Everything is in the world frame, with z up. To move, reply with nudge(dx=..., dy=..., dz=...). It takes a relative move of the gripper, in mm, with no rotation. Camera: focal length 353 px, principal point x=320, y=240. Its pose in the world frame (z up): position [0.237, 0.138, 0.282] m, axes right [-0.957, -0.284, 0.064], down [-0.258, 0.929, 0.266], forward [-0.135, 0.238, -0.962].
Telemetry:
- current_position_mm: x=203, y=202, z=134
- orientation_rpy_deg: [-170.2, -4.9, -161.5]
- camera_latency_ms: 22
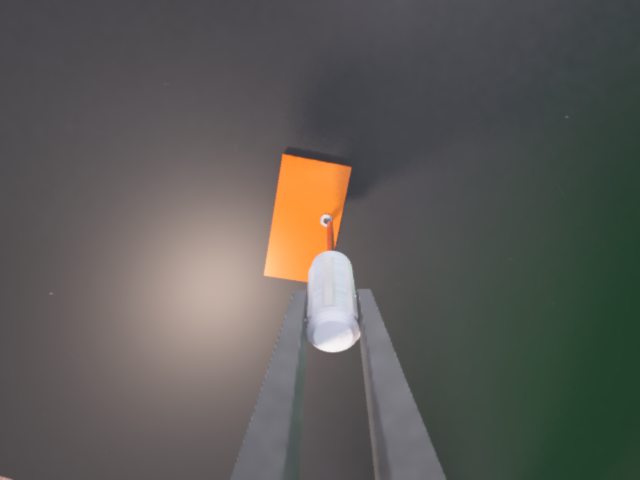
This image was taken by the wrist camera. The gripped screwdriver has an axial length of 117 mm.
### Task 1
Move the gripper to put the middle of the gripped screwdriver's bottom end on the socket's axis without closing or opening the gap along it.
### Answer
nudge(dx=2, dy=0, dz=0)
